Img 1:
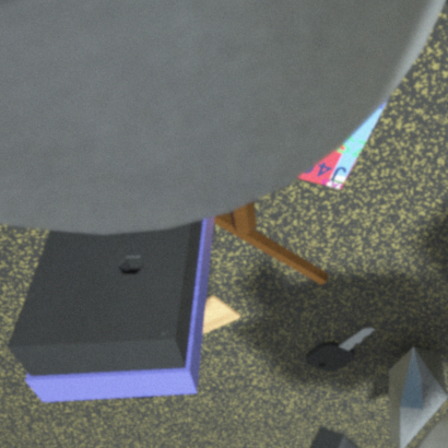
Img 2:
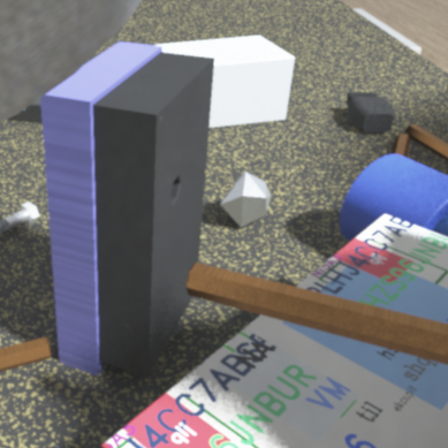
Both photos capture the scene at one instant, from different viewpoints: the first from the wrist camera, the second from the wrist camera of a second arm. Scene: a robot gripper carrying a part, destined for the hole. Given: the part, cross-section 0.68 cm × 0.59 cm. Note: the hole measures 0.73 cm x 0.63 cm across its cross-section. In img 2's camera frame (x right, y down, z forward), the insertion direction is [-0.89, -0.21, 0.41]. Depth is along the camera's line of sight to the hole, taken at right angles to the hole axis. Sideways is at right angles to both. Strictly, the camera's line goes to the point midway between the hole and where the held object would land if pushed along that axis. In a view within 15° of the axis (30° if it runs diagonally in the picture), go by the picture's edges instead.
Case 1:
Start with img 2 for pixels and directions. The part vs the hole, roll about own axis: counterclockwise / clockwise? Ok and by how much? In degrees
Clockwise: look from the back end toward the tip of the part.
5° clockwise
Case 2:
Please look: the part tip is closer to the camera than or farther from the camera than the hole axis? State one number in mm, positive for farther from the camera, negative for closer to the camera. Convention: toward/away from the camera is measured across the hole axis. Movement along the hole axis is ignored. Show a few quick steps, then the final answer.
Img 2: tip at [190, 278], hole at [175, 190]
Img 1: tip at [244, 226], hole at [131, 265]
Let g be the gap along the axis, d the offset away from img 2's camera, and s the offset downward in img 2
s ≈ 18.6 mm
In img 2 it looks 6.7 mm out along the axis: 0.96 g + 0.27 d - 0.02 s = 6.7
In img 1 it looks 31.0 mm across the axis (right is positive): -0.52 d + 0.85 s = 31.0
Solving: g = 15.6 mm, d = -29.2 mm
Final answer: -29.2
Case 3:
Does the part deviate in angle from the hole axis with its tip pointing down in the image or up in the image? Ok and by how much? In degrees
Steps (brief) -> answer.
Tip at [190, 278]
30 mm back along its center line: [349, 319]
If it were straight, that would be at [349, 321]
The difference has a component of 2.1 px up in the image
At about 5.5 px/mm, that's 2.1 / 5.5 = 0.4 mm
Its back end leans asin(0.4 / 30) = 1° that way, so its tip points down in the image
Final answer: 1° down
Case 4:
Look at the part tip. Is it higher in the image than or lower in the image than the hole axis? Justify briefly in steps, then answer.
Tip at [190, 278], hole at [175, 190]
Gap along the axis ≈ 15.4 mm
Pushed straight in, it lands at [120, 259]
Its miss has a component of 79.6 px down in the image
Scale that way ≈ 4.28 px/mm
Offset = 79.6 / 4.28 = 18.6 mm
Final answer: lower
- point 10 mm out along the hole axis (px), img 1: [122, 241]
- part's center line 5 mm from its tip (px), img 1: [242, 213]
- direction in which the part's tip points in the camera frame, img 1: [-0.04, 0.64, 0.77]
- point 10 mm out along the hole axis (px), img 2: [214, 198]
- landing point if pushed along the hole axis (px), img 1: [249, 262]
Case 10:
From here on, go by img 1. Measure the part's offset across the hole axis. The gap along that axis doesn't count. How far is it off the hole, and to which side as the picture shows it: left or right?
32.7 mm to the right
